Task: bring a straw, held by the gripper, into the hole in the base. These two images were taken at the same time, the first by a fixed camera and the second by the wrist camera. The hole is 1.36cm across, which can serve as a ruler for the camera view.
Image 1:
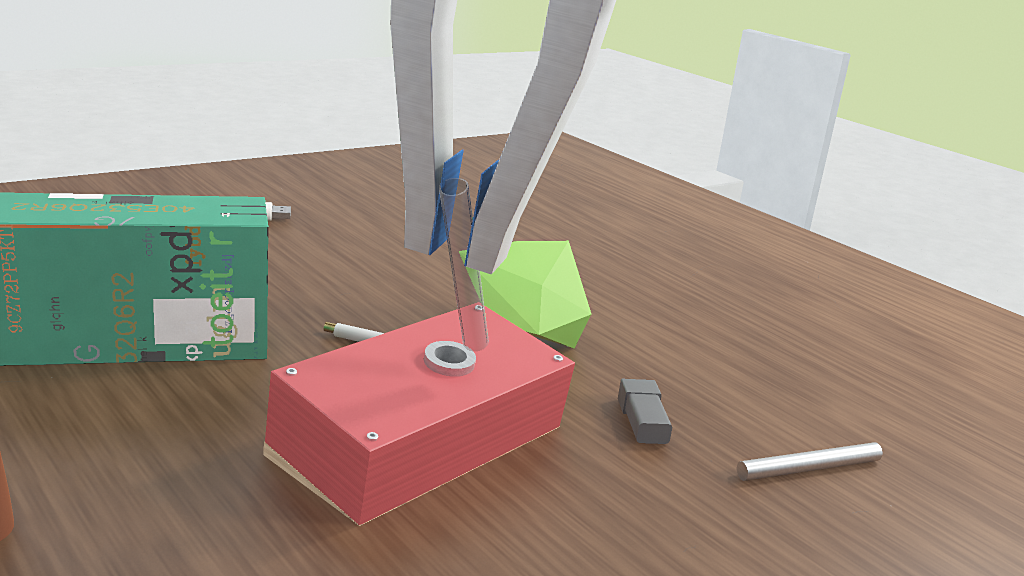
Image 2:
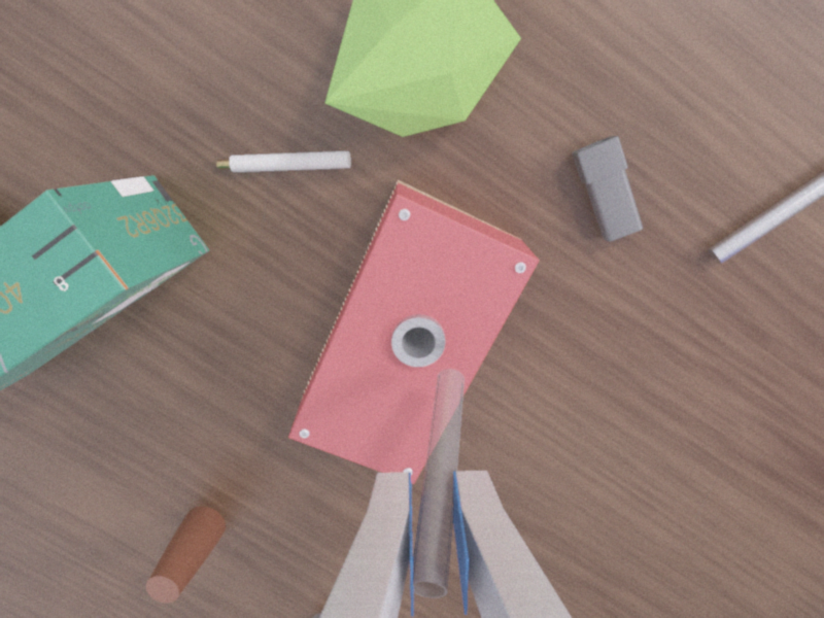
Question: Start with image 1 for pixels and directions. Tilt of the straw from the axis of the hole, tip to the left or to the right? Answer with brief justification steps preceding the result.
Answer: Tip at (475, 342)
50 mm back along its center line: (462, 246)
If it were straight, that would be at (497, 228)
The difference has a component of 31.5 px to the left
At about 2.72 px/mm, that's 31.5 / 2.72 = 11.6 mm
Its back end leans asin(11.6 / 50) = 13° that way, so its tip points to the right
Answer: Right
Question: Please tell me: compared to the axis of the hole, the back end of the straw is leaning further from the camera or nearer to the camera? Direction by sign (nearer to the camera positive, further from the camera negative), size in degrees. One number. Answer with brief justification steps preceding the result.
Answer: If it were straight, the straw would be seen about 60° from end-on
It's seen about 44° from end-on
Its back end leans 60 - 44 = 16° nearer to the camera, so its tip points further from the camera
Answer: 16
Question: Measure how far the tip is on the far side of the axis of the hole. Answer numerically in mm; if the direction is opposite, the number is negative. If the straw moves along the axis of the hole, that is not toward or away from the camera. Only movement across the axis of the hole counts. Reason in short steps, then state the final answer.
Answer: Image 1: tip at (475, 342), hole at (450, 354)
Image 2: tip at (450, 378), hole at (418, 342)
Let g be the gap along the axis, d the offset away from image 1's camera, and s the offset to the right in image 1
s ≈ 9.1 mm
In image 1 it looks 6.6 mm out along the axis: 0.86 g + 0.52 d - 0.01 s = 6.6
In image 2 it looks 14.1 mm out along the axis: 0.41 g - 0.89 d - 0.19 s = 14.1
Solving: g = 14.5 mm, d = -11.1 mm
Answer: -11.1
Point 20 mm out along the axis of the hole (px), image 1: (458, 312)
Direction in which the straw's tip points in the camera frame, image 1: [0.07, 0.73, 0.68]
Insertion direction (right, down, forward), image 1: [-0.18, 0.87, 0.45]
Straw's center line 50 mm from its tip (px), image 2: (438, 498)
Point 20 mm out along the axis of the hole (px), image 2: (420, 365)
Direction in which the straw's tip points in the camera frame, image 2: [0.13, -0.64, 0.76]
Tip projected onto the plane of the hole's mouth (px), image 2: (447, 361)
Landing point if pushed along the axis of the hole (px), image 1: (470, 372)
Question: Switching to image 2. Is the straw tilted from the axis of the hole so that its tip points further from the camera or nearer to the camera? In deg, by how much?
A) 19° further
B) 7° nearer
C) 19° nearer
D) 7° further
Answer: C
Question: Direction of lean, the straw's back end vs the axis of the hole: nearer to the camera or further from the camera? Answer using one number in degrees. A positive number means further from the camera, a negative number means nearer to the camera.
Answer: 19
